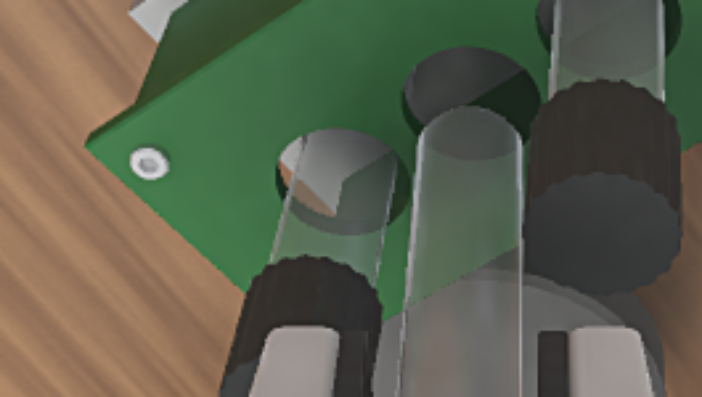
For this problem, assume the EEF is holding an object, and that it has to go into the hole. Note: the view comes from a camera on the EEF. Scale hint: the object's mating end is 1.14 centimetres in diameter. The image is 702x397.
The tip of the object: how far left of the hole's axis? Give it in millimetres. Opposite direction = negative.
-0.5
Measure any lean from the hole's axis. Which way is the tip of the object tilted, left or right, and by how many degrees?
Left, 3 degrees
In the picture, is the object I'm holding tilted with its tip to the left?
Yes
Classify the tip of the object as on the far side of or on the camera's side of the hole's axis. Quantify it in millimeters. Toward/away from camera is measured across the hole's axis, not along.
far side, 4.0 mm
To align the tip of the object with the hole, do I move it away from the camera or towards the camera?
towards
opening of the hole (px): [471, 104]
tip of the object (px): [470, 145]
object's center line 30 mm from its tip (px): [461, 341]
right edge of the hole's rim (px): [541, 114]
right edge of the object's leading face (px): [517, 149]
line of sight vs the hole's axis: 37°
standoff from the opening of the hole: 1.9 mm
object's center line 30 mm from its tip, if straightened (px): [443, 342]
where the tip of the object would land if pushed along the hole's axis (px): [471, 134]
